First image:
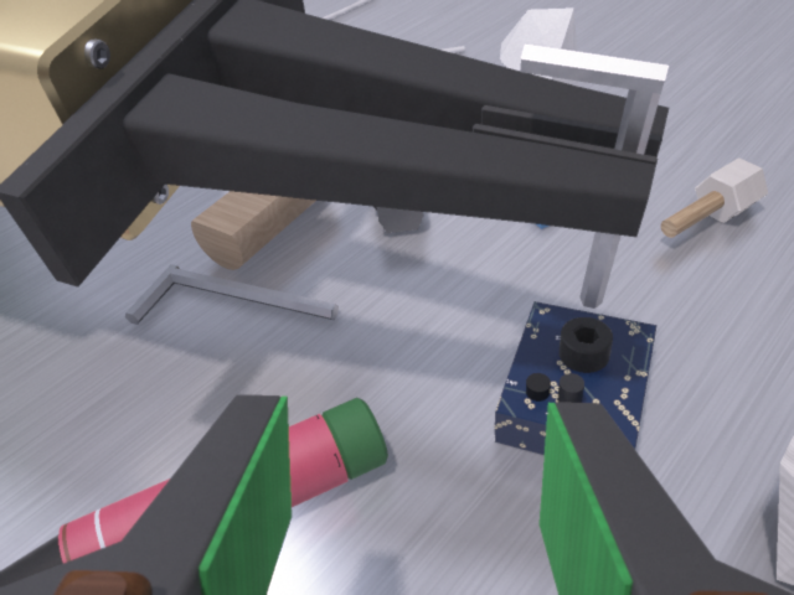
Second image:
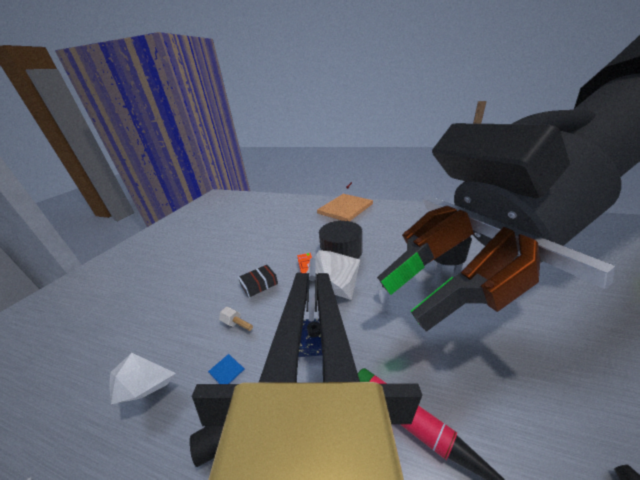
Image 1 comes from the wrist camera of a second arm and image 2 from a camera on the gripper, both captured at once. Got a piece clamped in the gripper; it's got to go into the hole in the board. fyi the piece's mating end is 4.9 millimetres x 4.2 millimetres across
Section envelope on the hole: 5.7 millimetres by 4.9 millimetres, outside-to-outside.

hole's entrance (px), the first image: (586, 333)
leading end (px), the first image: (590, 301)
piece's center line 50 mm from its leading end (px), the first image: (640, 108)
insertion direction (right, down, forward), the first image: [0.09, 0.72, 0.68]
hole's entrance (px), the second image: (313, 326)
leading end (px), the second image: (311, 319)
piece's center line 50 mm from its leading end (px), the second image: (312, 268)
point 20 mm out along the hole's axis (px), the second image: (311, 310)
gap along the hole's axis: 9 mm
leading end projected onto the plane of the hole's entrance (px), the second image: (312, 326)
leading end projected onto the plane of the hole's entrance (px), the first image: (586, 330)

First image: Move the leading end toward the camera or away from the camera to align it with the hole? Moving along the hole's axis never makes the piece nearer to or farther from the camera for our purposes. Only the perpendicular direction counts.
toward

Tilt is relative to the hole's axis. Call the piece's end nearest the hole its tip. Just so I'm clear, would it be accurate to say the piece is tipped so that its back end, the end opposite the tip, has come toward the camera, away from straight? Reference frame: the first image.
Yes

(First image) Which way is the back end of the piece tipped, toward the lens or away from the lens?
Toward the lens

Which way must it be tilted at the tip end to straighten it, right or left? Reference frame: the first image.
right

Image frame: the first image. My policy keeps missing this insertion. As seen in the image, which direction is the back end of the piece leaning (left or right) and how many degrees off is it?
Right, 4 degrees
